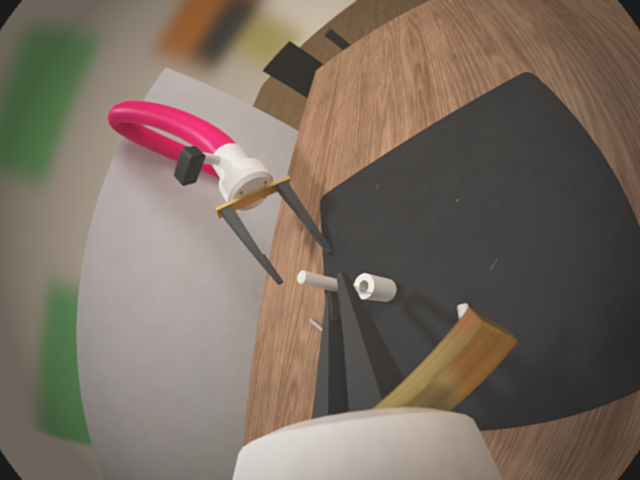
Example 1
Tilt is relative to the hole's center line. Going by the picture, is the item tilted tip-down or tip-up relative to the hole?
tip-down
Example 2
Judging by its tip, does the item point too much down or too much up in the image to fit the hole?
down
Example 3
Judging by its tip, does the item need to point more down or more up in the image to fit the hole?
up
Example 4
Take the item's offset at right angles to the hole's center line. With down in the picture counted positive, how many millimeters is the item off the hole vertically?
4.6 mm
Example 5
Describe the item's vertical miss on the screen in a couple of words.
Too far down
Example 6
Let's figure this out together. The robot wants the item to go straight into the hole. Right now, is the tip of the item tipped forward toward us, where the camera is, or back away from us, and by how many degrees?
Forward toward us, 4.5 degrees.
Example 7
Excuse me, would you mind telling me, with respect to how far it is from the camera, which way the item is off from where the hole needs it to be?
Too near the camera
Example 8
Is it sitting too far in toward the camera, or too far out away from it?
Too far in toward the camera
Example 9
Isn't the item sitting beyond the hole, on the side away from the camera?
No
